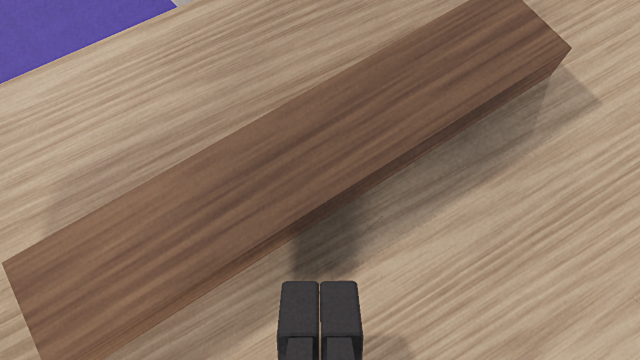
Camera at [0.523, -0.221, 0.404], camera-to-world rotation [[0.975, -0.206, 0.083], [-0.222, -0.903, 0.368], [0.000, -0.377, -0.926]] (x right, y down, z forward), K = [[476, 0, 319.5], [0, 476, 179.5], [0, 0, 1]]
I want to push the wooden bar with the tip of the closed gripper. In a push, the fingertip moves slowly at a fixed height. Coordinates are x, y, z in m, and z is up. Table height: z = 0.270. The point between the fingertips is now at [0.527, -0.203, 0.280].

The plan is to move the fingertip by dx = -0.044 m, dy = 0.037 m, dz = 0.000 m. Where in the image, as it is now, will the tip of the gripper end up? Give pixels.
[133, 200]

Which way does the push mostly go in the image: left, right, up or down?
left

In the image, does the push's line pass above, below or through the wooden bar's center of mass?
Below it

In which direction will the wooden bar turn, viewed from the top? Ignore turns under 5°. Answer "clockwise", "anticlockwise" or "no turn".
clockwise

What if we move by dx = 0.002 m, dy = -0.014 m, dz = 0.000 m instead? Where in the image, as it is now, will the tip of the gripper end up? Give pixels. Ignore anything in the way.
[338, 352]
